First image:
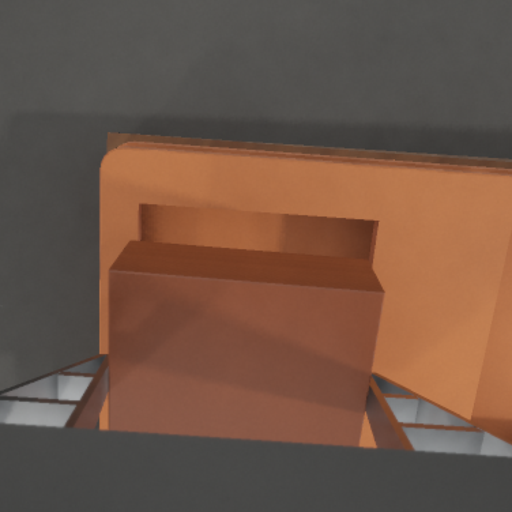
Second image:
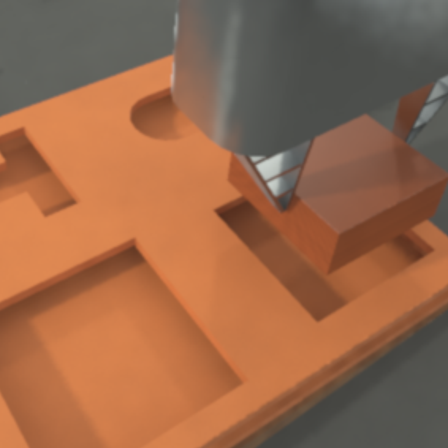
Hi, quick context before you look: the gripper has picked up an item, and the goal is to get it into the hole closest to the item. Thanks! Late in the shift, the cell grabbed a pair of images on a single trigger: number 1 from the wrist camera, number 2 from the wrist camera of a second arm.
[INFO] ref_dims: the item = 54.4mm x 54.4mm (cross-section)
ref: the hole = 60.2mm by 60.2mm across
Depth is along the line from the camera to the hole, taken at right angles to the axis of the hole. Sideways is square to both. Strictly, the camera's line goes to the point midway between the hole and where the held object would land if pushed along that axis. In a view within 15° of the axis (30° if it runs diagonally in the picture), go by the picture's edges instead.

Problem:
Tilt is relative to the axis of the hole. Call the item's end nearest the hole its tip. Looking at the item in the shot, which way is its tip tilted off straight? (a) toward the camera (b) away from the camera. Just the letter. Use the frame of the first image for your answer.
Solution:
a
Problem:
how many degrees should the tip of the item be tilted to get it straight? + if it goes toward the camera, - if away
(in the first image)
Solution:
-2°
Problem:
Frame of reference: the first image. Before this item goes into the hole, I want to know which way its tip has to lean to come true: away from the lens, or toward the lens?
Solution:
Away from the lens
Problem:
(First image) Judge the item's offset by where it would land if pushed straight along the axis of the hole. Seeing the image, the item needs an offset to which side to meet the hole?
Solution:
The right
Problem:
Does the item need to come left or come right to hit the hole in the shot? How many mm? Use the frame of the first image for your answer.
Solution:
Right, 3 mm
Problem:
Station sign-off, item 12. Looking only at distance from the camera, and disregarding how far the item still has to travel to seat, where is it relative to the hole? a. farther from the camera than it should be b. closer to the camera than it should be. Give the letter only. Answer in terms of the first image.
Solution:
a
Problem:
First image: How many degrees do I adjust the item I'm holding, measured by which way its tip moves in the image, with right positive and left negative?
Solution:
-2°
